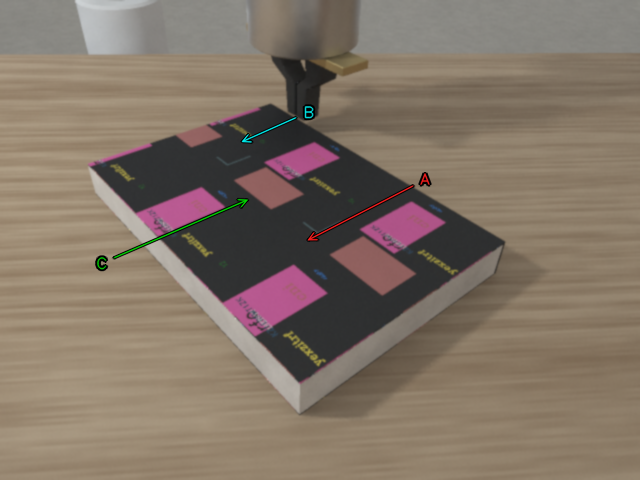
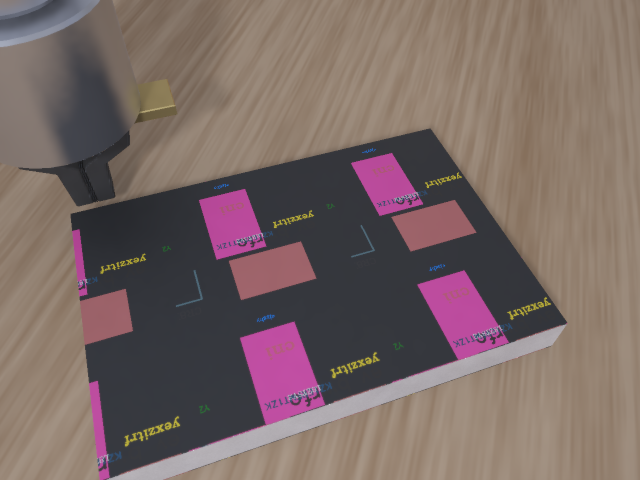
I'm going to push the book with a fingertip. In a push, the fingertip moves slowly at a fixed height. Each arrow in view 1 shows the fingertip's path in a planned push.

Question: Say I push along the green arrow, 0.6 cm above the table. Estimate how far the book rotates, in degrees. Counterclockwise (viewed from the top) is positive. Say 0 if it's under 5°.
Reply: -17
